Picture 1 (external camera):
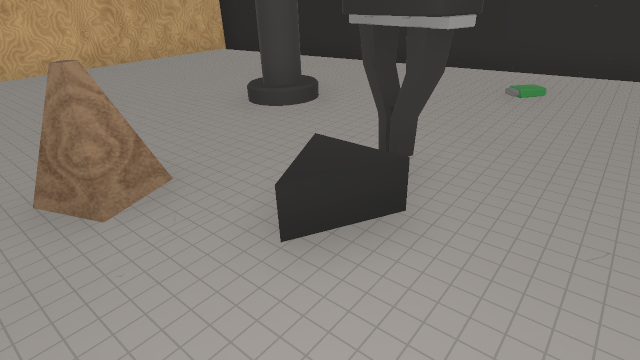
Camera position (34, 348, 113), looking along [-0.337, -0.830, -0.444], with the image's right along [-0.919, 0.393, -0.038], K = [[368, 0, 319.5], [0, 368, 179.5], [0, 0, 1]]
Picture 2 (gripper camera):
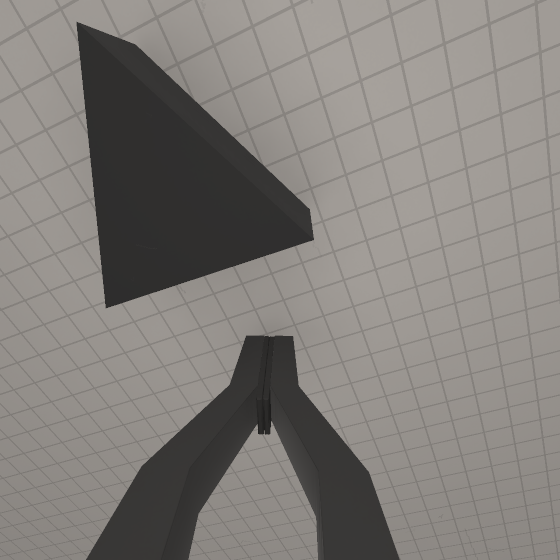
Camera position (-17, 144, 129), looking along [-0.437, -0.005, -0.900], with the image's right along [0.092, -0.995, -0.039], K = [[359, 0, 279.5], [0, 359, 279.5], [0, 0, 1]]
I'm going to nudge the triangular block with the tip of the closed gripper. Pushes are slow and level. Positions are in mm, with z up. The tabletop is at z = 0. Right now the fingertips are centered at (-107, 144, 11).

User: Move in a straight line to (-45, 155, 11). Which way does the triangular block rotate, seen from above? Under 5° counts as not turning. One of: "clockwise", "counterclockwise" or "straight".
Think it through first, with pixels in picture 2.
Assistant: The push goes from (270, 352) to (252, 194).
In picture 2, it goes mostly up.
The center of mass is at (185, 193). Projected to the push's height, it's at (190, 189).
The push's line passes right of the center of mass.
Pushing up, right of the center of mass, turns it counterclockwise.
Answer: counterclockwise
